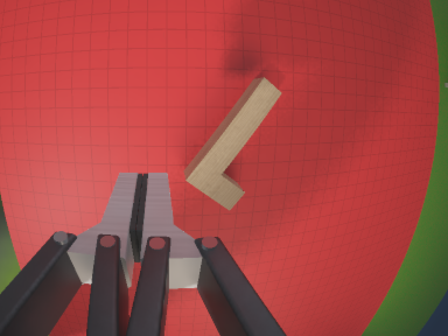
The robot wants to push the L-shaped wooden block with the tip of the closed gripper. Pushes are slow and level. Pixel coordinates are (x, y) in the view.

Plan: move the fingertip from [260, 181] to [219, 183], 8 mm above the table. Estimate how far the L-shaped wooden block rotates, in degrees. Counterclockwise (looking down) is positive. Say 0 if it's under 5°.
-28
